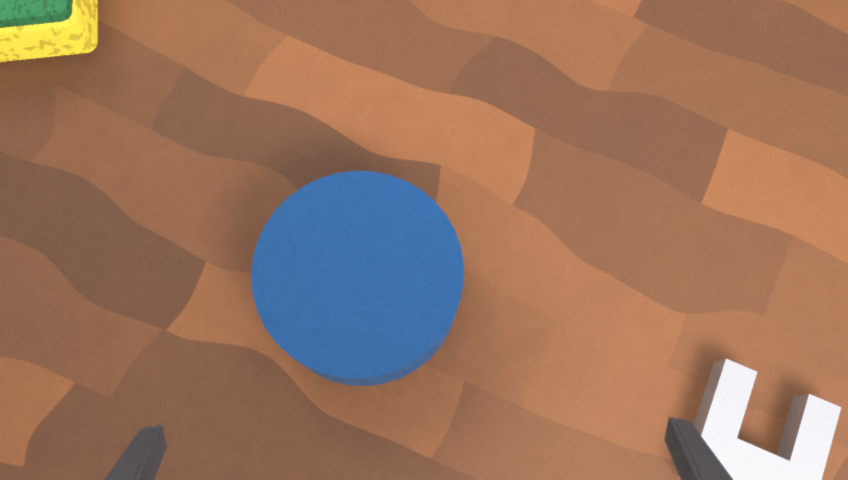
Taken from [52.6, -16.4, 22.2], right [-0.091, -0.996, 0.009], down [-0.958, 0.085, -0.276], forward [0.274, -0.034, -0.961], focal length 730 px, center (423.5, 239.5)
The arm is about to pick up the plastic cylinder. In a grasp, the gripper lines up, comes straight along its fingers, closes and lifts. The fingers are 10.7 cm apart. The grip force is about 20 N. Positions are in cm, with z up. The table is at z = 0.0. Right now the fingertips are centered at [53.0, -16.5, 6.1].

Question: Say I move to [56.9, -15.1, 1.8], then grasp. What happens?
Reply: It's held firmly, and lifts cleanly.
